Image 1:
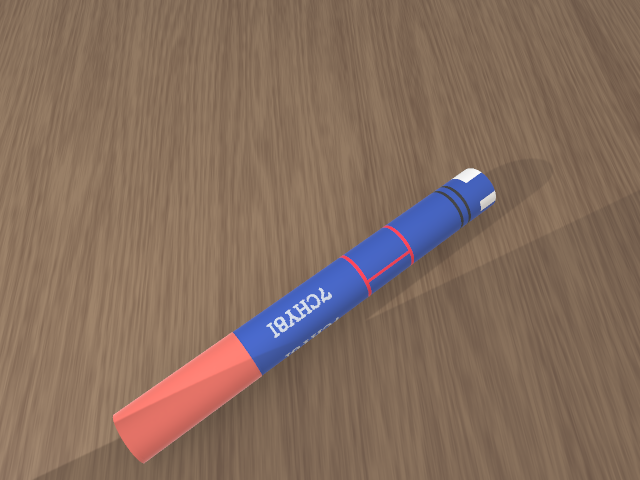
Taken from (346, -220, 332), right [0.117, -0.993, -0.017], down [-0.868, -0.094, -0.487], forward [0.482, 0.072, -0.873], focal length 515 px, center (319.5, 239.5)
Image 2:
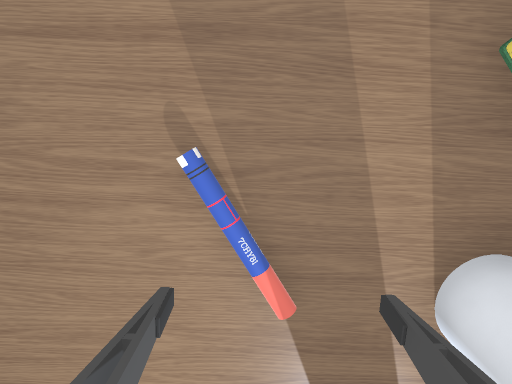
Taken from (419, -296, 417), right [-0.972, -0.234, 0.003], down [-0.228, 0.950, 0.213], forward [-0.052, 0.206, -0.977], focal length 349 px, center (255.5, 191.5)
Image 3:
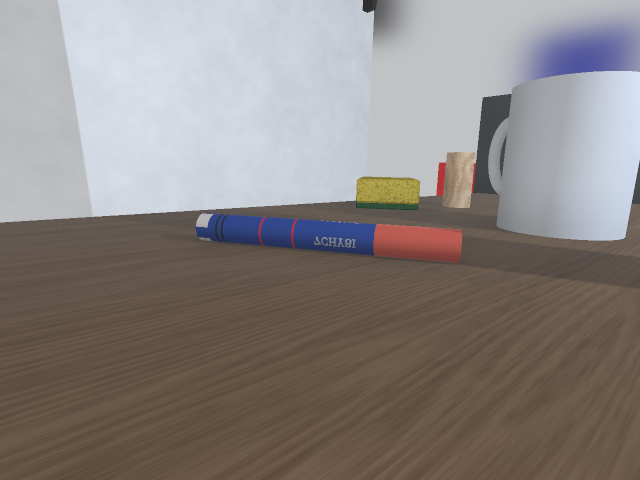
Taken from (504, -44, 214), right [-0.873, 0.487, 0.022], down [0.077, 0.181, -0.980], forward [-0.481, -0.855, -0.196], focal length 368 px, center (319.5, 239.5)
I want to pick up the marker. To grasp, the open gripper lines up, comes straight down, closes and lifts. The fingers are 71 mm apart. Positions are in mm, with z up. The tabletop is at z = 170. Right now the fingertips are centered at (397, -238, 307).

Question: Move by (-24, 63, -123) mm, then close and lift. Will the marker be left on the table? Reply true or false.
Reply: true
